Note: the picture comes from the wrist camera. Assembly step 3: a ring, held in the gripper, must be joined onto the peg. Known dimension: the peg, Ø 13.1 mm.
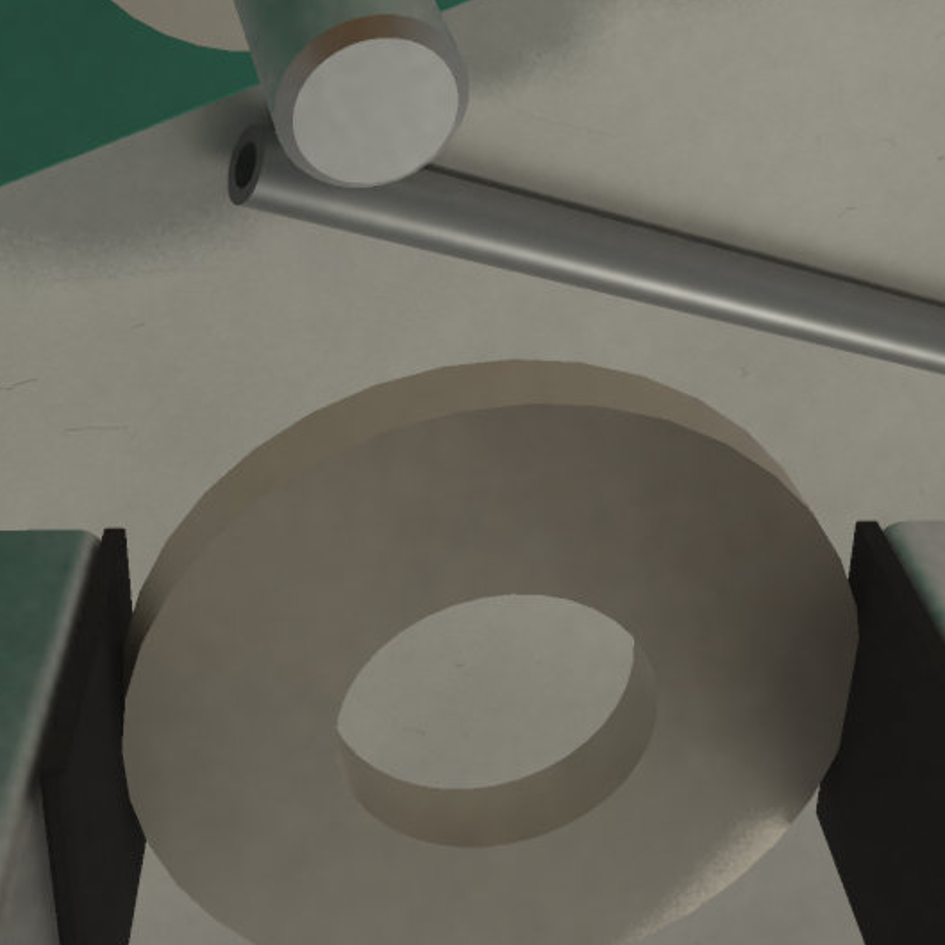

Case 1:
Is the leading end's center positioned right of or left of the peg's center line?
Left
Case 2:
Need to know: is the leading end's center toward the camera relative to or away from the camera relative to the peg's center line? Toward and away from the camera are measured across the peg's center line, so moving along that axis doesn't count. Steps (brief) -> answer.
Leading end at [480, 671], peg at [376, 113]
Gap along the axis ≈ 40.1 mm
Pushed straight on, it lands at [324, 211]
Its miss has a component of 73.0 px away from the camera
Scale that way ≈ 12.19 px/mm
Offset = 73.0 / 12.19 = 6.0 mm
Answer: Away
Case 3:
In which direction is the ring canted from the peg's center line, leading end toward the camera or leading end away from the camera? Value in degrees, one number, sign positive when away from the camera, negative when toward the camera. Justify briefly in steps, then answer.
Leading end at [480, 671]
10 mm back along its center line: [523, 807]
If it were straight, that would be at [536, 836]
The difference has a component of 26.4 px toward the camera
At about 11.22 px/mm, that's 26.4 / 11.22 = 2.4 mm
Its back end leans asin(2.4 / 10) = 14° that way, so its leading end points away from the camera
Answer: 14
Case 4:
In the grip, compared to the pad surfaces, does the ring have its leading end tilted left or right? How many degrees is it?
Left, 8°
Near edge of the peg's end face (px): [352, 44]
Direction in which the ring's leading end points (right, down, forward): [-0.13, -0.52, 0.85]
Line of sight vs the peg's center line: 36°
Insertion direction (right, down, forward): [-0.21, -0.68, 0.70]
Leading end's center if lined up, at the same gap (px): [558, 565]
